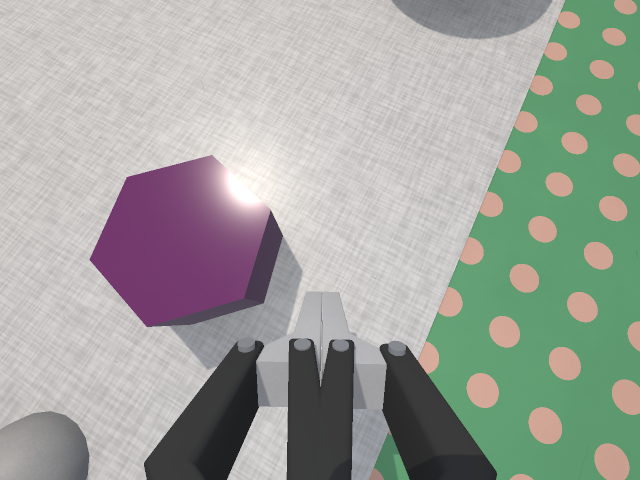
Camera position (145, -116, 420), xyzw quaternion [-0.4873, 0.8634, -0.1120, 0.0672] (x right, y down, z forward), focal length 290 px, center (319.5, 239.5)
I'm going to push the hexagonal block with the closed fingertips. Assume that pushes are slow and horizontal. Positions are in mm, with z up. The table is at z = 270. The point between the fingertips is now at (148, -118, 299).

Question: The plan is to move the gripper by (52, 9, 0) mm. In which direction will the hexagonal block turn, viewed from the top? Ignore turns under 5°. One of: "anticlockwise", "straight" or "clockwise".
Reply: anticlockwise

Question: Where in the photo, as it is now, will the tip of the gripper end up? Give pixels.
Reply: (243, 215)
